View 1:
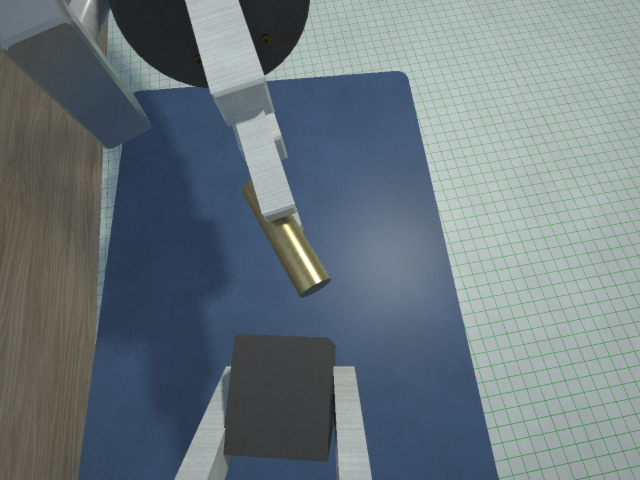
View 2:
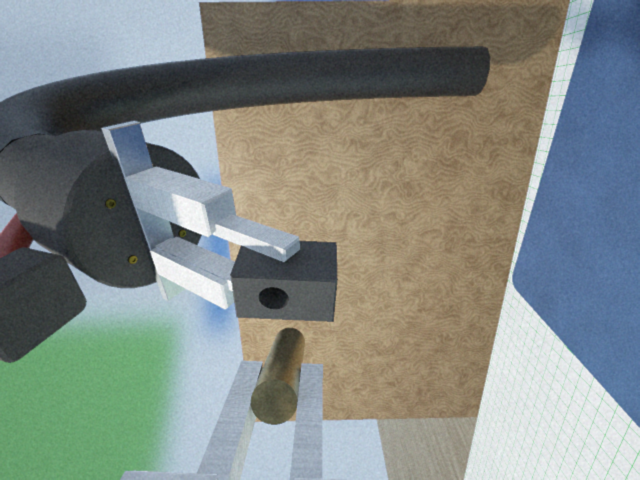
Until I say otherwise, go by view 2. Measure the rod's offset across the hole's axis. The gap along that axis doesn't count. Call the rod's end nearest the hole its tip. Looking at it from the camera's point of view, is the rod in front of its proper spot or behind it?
behind

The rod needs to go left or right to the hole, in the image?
Left

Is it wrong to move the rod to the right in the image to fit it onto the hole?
Yes

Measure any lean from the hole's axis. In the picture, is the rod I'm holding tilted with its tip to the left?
No

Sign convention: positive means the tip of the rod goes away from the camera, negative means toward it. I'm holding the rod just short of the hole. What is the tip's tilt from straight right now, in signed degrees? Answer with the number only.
32

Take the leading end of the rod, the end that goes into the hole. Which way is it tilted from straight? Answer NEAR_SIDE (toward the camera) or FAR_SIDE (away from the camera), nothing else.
FAR_SIDE

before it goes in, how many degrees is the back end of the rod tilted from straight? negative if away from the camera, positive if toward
+32°
